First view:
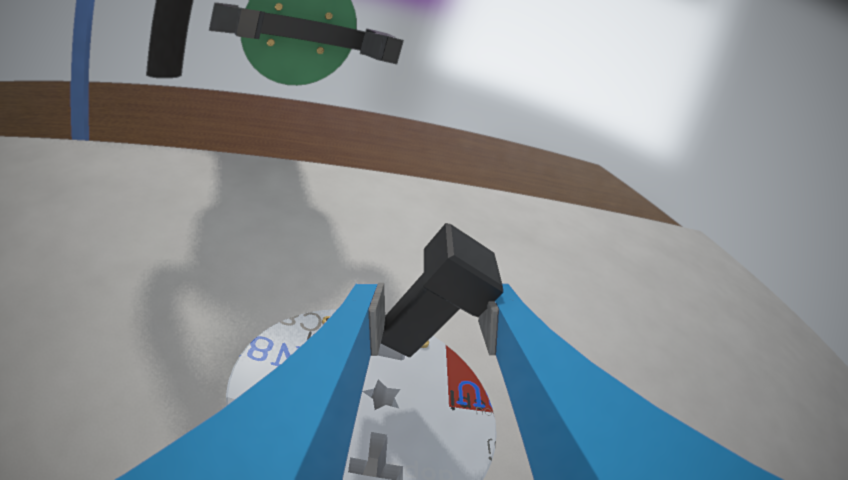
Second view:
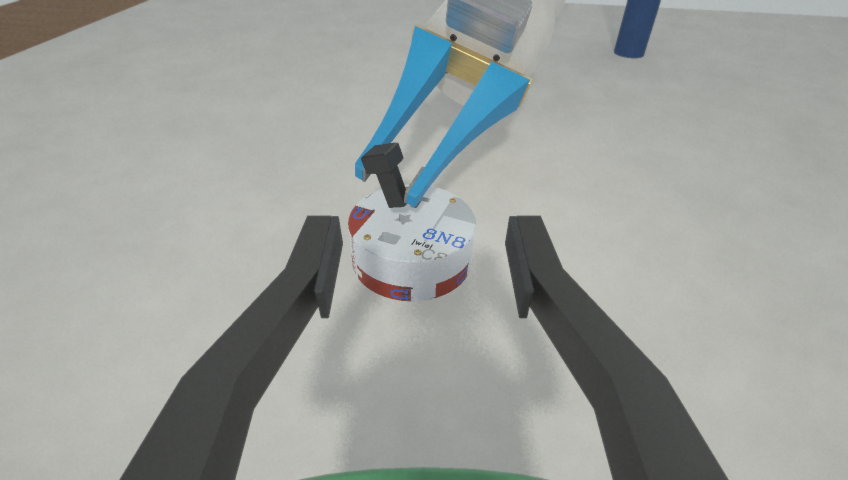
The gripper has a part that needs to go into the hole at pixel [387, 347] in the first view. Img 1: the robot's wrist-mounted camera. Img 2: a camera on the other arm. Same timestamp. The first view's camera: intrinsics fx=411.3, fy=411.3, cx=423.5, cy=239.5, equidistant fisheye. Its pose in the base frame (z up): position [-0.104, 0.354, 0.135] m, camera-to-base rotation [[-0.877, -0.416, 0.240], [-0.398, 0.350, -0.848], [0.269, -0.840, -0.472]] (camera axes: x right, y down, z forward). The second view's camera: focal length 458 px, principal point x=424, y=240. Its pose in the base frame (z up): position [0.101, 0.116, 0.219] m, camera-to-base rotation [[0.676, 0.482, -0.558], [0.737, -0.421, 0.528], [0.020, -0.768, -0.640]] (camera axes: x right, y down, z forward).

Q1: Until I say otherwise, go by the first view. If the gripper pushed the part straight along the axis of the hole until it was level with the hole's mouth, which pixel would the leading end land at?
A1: x=383, y=376
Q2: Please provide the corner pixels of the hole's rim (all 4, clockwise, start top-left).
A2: x=371, y=334, x=405, y=342, x=404, y=360, x=368, y=353
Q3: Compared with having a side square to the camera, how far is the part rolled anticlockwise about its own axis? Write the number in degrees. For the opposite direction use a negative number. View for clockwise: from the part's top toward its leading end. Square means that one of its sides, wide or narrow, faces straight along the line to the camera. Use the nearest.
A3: 26
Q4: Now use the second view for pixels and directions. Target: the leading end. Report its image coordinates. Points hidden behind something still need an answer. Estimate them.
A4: x=399, y=203
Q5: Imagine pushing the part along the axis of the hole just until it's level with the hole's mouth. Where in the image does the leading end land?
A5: x=399, y=225
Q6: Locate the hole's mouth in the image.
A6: x=389, y=237
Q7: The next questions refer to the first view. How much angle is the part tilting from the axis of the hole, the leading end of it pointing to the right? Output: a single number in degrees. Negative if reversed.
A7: -20
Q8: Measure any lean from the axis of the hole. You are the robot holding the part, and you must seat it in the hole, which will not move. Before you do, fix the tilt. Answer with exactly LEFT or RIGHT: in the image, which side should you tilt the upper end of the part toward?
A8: LEFT
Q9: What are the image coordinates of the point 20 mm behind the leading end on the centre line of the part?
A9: x=435, y=297
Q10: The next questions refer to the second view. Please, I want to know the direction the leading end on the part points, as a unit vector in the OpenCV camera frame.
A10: [0.29, 0.82, 0.49]
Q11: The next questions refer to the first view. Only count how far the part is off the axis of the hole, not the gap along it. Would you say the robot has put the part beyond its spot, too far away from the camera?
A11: No
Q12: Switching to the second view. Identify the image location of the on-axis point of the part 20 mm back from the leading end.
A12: x=388, y=175
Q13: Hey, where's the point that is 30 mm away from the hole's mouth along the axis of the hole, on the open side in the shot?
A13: x=387, y=198
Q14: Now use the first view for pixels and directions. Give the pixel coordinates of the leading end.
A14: x=395, y=339
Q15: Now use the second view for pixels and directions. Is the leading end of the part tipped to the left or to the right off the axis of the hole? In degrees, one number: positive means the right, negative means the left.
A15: 17
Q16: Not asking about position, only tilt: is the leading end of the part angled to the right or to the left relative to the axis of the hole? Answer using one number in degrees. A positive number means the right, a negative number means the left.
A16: 17
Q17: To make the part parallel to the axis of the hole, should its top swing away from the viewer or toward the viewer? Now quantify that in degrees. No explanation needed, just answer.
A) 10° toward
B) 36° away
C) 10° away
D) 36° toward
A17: A
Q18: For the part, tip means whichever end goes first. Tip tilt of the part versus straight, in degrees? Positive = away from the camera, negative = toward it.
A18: -10°
